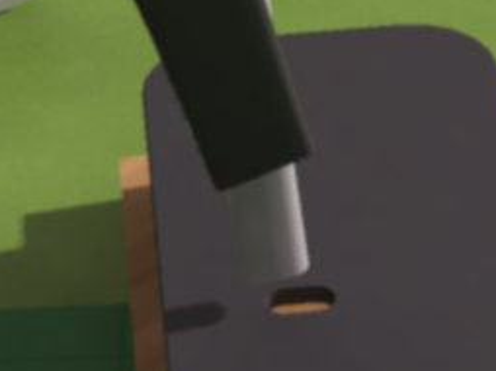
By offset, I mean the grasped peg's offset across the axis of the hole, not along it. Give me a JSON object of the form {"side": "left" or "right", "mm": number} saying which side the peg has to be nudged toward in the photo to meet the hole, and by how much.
{"side": "right", "mm": 3}

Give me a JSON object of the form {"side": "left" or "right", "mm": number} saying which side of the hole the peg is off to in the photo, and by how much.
{"side": "left", "mm": 3}

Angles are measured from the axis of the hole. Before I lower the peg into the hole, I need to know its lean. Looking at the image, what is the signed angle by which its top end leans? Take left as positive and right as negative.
4°

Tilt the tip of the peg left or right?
Left

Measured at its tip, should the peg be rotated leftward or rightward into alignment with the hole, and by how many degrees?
Leftward, 4°

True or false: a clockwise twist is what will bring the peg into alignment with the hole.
True

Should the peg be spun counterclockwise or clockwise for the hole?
Clockwise
